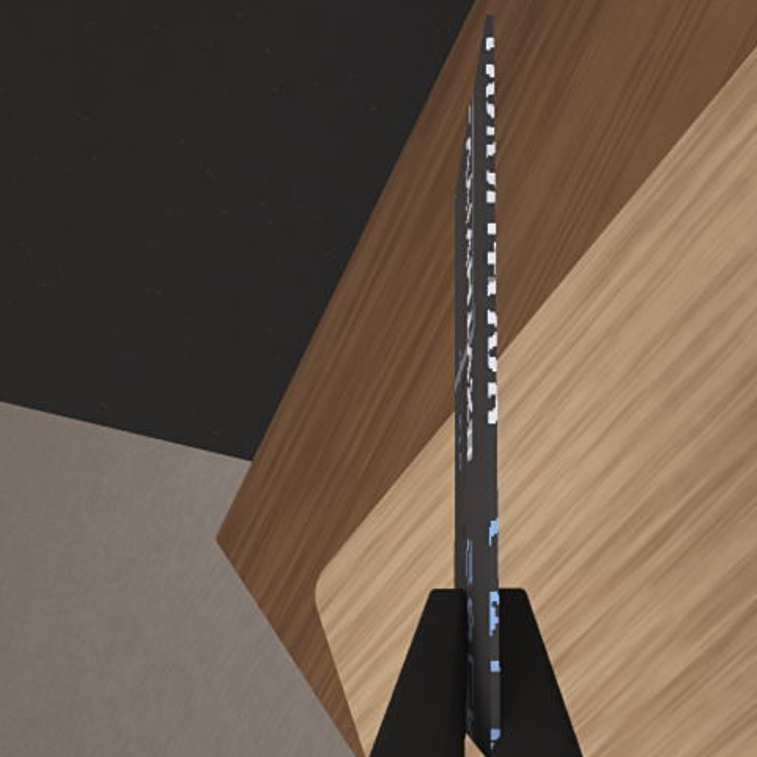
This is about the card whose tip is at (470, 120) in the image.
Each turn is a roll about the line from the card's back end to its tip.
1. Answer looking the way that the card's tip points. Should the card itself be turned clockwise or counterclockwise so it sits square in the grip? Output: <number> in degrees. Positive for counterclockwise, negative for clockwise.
6
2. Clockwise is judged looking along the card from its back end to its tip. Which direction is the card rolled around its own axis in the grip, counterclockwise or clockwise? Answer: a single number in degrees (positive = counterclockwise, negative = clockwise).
-6
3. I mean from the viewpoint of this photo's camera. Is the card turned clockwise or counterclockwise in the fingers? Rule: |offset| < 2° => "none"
Clockwise
